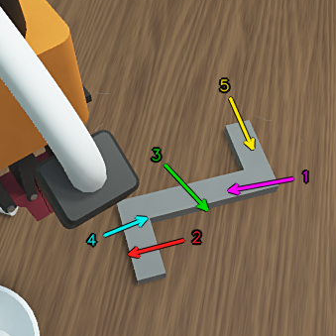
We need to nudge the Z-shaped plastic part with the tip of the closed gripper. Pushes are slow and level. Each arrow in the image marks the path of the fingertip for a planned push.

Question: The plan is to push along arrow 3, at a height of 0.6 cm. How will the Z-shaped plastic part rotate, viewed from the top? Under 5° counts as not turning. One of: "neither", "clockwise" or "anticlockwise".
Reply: anticlockwise
